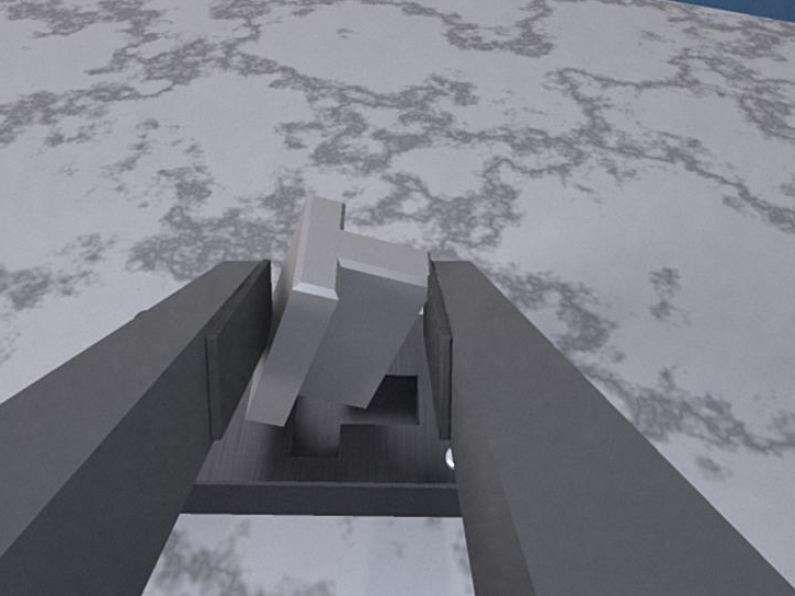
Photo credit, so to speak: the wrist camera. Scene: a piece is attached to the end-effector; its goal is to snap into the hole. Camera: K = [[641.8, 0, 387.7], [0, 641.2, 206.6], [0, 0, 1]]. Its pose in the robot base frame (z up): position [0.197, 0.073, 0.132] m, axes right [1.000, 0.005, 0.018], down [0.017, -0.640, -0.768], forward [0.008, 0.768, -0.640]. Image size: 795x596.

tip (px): (310, 381)
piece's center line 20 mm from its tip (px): (337, 321)
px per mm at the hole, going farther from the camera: 4.1
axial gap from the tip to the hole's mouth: 6.2 mm
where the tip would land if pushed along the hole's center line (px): (312, 398)
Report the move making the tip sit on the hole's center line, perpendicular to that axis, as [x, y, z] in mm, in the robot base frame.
[9.1, 0.3, 0.0]
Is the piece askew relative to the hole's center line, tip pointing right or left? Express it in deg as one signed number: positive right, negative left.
-18.0
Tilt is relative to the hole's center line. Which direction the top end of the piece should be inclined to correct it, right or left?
It should be inclined to the left.
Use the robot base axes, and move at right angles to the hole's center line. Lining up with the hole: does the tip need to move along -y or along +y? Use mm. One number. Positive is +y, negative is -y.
0.3
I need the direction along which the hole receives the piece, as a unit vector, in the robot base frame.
[0.00, 0.00, -1.00]
